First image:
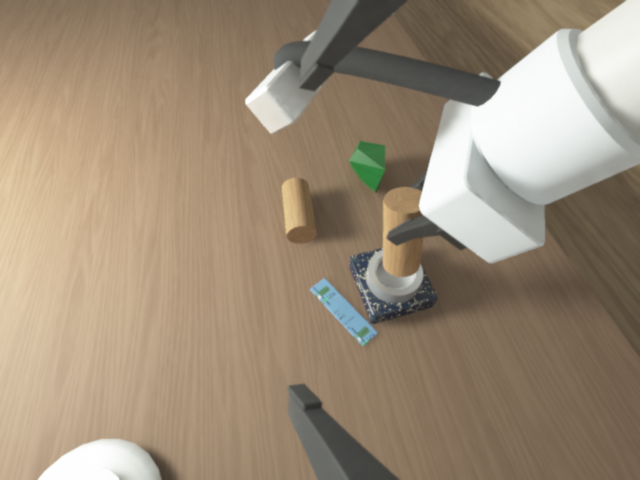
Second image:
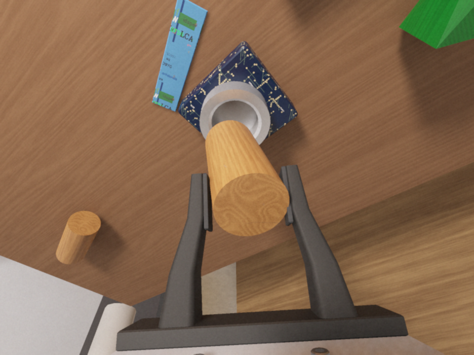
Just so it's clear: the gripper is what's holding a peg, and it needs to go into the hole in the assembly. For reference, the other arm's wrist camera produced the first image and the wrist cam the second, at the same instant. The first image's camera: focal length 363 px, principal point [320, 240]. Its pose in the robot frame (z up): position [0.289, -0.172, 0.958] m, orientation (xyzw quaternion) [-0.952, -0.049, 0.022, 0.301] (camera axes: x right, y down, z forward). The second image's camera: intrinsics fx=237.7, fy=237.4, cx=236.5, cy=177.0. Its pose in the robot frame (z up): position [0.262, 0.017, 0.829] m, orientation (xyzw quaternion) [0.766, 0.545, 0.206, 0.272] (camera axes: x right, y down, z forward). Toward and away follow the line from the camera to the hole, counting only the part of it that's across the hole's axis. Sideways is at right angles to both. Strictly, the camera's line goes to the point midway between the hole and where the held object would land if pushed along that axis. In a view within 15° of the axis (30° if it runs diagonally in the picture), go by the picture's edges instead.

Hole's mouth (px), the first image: [395, 270]
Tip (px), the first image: [401, 263]
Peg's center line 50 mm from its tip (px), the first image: [404, 216]
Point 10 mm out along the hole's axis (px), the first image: [397, 264]
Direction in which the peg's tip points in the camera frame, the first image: [0.11, 0.72, 0.68]
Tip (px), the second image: [229, 144]
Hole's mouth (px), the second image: [235, 124]
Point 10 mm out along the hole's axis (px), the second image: [235, 131]
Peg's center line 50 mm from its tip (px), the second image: [244, 186]
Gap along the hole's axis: 19.7 mm
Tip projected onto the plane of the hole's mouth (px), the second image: [229, 128]
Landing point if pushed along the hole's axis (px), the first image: [397, 275]
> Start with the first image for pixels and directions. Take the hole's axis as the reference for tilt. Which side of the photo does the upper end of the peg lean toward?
The left.
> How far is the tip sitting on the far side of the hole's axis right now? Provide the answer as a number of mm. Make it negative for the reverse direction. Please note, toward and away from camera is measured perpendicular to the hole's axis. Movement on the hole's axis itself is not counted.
-3.8
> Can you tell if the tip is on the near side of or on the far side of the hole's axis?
Near side
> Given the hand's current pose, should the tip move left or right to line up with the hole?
Left
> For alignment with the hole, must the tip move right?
No
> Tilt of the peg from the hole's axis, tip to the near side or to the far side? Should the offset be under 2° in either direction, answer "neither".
Near side
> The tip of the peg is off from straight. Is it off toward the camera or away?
toward
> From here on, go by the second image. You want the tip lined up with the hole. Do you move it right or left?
Right
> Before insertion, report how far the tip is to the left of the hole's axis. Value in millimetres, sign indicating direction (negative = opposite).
+3.6
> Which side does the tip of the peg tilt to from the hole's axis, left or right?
Left
